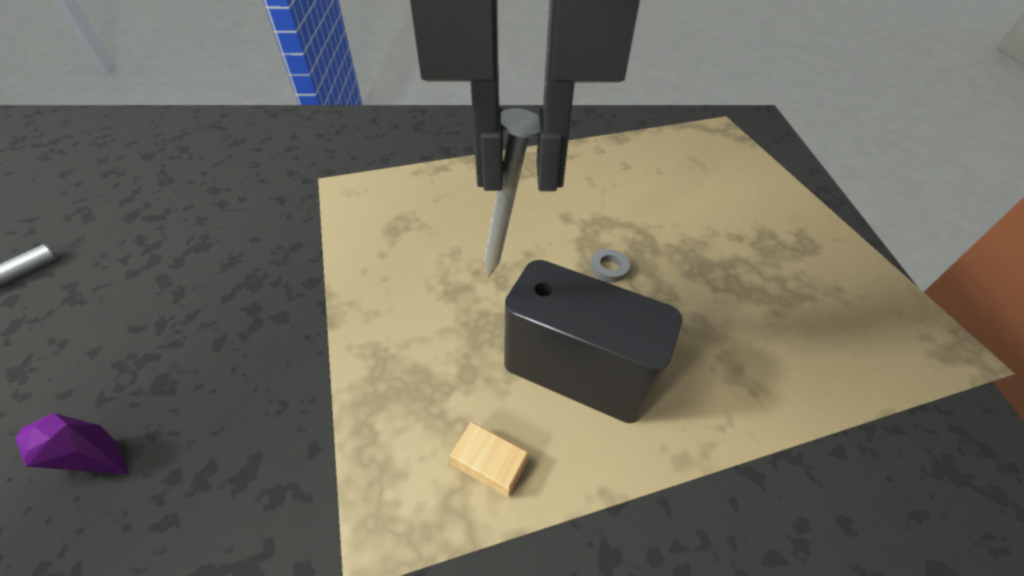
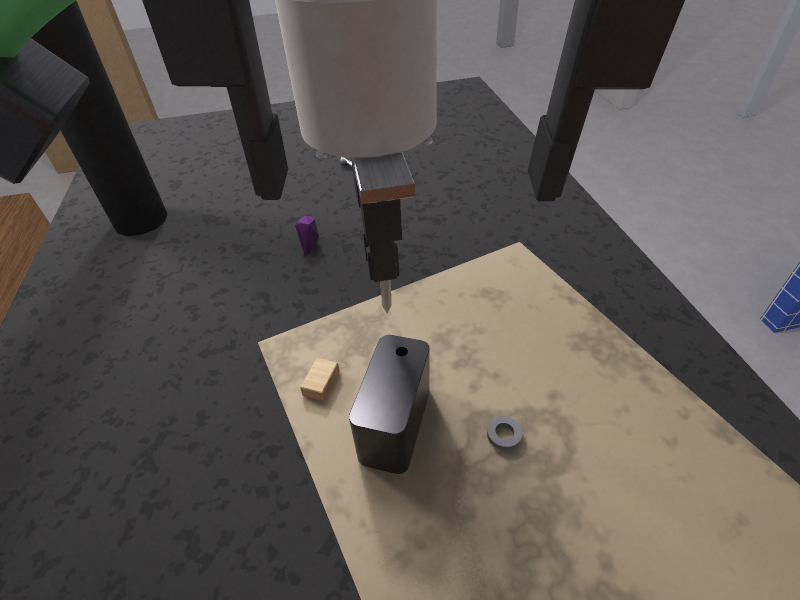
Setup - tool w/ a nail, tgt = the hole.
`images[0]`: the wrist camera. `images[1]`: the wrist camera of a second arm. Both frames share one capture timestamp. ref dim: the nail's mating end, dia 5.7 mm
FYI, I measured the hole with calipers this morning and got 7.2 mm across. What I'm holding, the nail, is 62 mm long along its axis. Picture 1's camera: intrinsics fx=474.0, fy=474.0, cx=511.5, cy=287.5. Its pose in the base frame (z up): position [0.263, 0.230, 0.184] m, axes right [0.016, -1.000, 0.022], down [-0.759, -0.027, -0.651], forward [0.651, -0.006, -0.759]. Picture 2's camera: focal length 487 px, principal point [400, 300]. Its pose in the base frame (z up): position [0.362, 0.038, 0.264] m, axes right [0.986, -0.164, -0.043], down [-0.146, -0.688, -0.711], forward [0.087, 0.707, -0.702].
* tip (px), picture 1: [488, 276]
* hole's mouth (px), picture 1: [543, 289]
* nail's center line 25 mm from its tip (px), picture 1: [499, 225]
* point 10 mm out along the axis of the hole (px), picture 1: [545, 272]
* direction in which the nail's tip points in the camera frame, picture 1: [-0.18, 0.65, 0.74]
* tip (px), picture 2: [387, 312]
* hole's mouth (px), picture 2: [401, 351]
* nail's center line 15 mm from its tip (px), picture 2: [386, 297]
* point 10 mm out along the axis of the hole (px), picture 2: [401, 340]
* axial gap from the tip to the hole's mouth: 12 mm
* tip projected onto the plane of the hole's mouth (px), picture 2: [388, 326]
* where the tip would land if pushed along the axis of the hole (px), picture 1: [489, 297]

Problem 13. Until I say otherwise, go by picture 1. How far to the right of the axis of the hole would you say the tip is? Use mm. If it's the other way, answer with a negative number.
-21

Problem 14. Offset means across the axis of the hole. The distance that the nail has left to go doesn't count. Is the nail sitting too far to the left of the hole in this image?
Yes

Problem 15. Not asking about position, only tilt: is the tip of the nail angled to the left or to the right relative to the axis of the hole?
left

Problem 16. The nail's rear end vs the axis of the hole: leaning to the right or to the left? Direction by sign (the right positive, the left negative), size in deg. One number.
9.0

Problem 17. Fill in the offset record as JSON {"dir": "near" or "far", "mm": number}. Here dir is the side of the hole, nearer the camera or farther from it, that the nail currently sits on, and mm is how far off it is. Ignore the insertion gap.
{"dir": "near", "mm": 5}

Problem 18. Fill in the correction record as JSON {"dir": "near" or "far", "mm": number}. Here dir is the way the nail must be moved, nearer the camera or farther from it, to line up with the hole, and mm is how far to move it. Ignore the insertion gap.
{"dir": "far", "mm": 5}

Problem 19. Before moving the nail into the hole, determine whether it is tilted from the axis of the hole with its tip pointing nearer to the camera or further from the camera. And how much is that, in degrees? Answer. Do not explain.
nearer, 0.8°

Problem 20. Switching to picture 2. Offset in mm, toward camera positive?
-20 mm
